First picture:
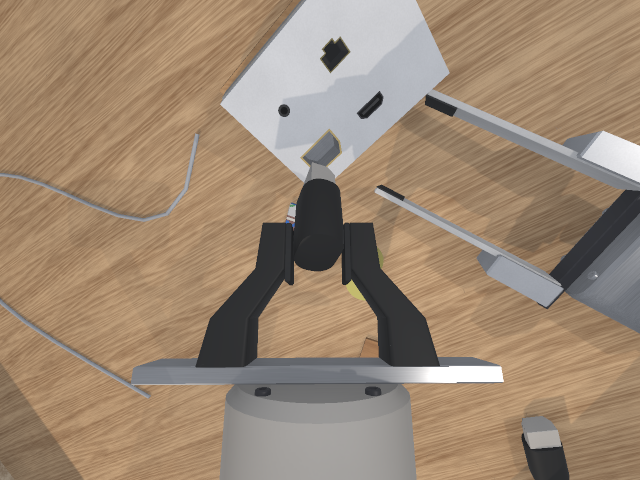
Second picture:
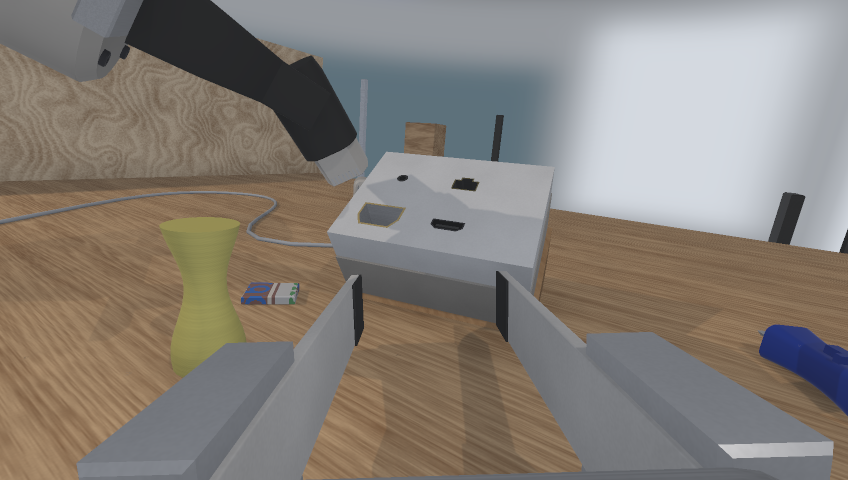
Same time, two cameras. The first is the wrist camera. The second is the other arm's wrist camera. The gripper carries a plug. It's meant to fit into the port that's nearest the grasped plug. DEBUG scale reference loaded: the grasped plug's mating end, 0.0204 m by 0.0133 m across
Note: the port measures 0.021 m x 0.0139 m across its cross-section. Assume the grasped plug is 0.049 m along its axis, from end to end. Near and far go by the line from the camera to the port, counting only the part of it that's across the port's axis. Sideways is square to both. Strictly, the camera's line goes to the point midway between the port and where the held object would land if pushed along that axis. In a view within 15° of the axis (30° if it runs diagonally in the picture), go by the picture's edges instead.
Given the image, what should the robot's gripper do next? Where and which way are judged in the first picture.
Tilt the plug's tail end 15° to the right and 5° nearer to the camera, pivoting on its leading end. Roll it 29° clockwise, as seen from its tail end. Shift the plug 0.0102 m to the right and 0.0027 m nearer to the camera. Then guide it straight in.
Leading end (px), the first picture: (317, 182)
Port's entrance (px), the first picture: (323, 153)
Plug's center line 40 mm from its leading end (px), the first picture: (317, 237)
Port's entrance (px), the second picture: (379, 214)
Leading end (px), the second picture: (348, 173)
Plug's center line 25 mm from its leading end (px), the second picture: (319, 126)
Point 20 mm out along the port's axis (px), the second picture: (370, 182)
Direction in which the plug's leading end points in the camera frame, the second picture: [0.37, 0.71, 0.60]
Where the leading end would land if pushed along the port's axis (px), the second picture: (360, 212)
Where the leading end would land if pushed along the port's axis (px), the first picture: (310, 165)
